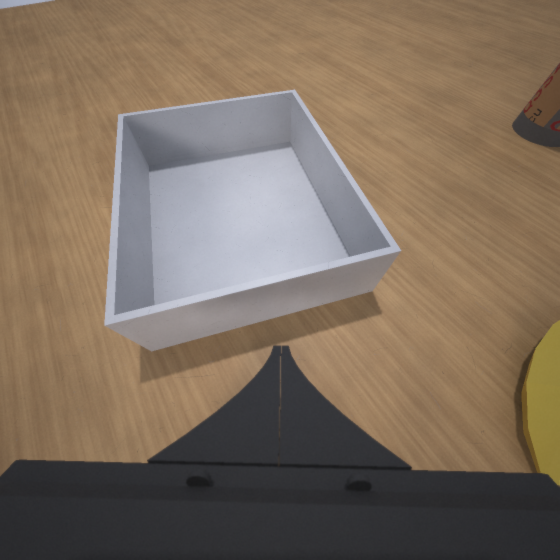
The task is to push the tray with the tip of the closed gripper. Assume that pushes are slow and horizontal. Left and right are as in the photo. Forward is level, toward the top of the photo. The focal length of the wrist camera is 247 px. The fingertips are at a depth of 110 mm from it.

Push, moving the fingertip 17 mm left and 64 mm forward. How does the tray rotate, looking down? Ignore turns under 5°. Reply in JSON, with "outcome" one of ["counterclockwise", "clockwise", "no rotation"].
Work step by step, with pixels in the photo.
The push goes from (281, 349) to (250, 236).
In the photo, it goes mostly up.
The center of mass is at (238, 204). Projected to the push's height, it's at (232, 174).
The push's line passes through the center of mass.
Pushing up, through the center of mass, slides it with almost no turn.
Answer: {"outcome": "no rotation"}

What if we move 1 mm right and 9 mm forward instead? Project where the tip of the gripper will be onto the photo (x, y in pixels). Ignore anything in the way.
(282, 330)

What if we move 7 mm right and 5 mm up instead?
(296, 347)

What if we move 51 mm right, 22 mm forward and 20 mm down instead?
(371, 319)

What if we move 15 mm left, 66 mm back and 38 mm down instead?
(248, 522)

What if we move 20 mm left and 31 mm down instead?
(243, 363)

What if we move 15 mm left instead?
(246, 349)
